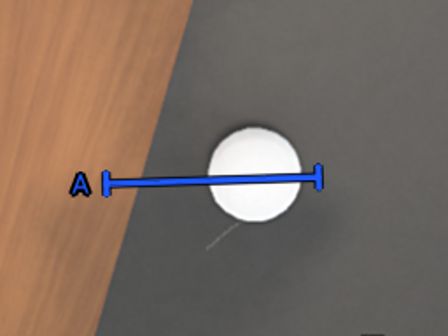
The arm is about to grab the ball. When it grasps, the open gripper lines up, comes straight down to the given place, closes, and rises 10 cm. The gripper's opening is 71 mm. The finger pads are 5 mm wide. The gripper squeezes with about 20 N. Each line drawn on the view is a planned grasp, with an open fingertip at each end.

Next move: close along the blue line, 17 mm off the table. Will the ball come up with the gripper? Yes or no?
Yes
